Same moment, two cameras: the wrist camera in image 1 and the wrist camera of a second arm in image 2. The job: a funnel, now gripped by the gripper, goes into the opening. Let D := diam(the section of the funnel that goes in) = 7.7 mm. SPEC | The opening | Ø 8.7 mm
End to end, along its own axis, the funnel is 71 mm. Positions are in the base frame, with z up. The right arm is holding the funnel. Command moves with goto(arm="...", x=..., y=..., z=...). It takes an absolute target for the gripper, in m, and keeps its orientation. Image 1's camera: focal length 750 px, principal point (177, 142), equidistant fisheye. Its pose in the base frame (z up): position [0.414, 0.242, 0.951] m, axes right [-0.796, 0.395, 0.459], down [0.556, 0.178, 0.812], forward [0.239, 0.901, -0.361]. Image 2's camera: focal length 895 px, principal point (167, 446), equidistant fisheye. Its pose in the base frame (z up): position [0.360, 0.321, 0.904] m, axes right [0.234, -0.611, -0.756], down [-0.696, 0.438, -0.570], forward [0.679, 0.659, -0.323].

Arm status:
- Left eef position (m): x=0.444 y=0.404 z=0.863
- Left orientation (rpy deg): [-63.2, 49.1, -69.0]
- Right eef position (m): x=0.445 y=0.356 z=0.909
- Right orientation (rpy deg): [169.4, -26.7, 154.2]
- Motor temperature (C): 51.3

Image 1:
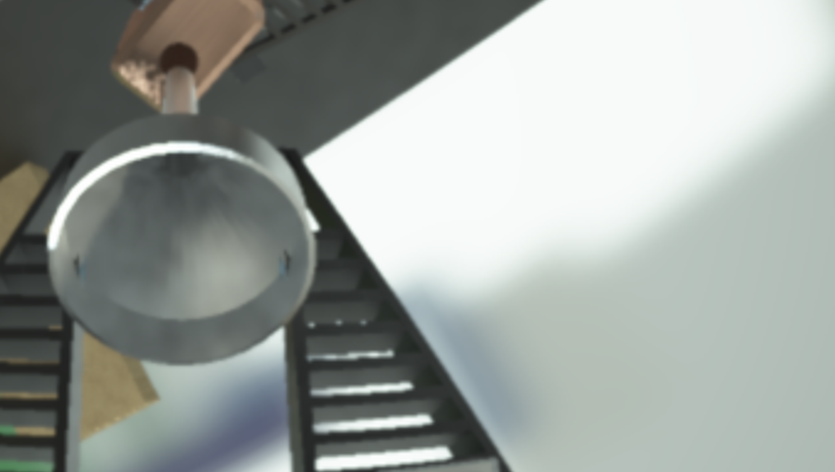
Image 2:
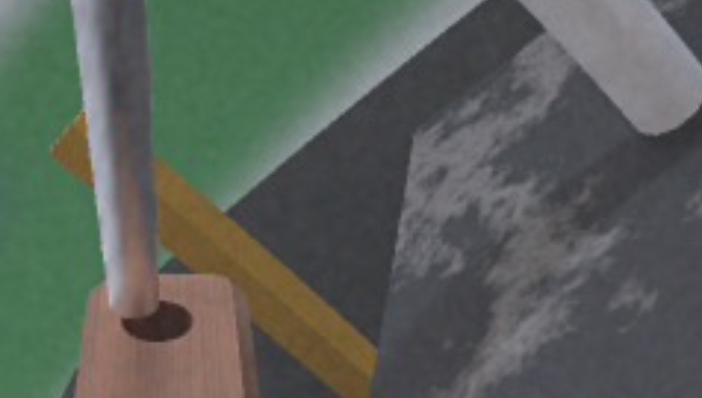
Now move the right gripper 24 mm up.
goto(arm="right", x=0.445, y=0.356, z=0.933)
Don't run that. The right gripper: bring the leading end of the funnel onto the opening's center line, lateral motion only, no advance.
goto(arm="right", x=0.443, y=0.354, z=0.906)
